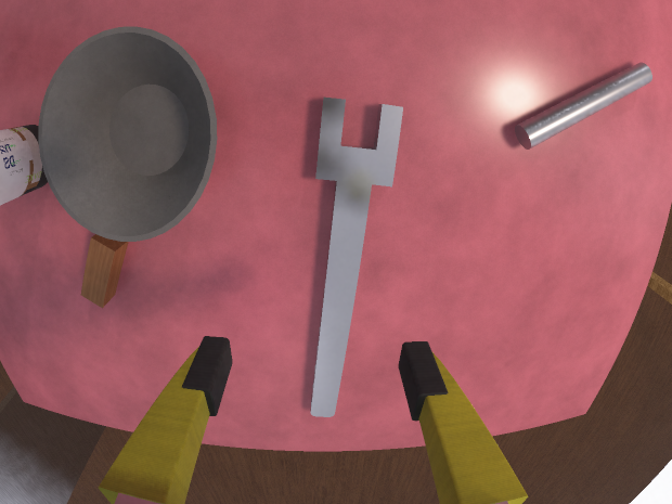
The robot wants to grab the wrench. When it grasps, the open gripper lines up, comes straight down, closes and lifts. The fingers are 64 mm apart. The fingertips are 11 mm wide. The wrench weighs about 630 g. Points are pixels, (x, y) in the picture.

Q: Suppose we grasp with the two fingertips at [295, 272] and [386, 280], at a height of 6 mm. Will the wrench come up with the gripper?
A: Yes.
